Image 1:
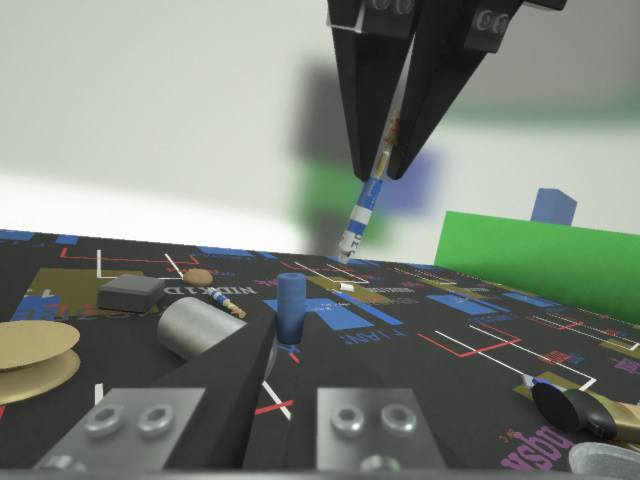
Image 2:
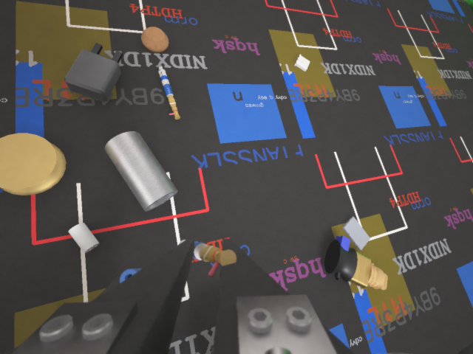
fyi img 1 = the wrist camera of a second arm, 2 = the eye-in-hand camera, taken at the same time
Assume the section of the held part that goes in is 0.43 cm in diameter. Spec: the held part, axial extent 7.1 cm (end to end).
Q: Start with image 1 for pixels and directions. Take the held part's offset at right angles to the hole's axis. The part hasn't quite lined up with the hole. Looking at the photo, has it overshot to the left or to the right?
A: It has overshot to the right.
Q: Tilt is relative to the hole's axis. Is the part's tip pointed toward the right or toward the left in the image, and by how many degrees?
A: Toward the left, 20°
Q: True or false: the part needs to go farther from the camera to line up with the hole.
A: False
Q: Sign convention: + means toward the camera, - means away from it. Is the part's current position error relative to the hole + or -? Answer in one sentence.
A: The error is -.
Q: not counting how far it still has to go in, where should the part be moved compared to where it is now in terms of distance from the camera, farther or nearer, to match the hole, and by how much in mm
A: nearer, 28.4 mm
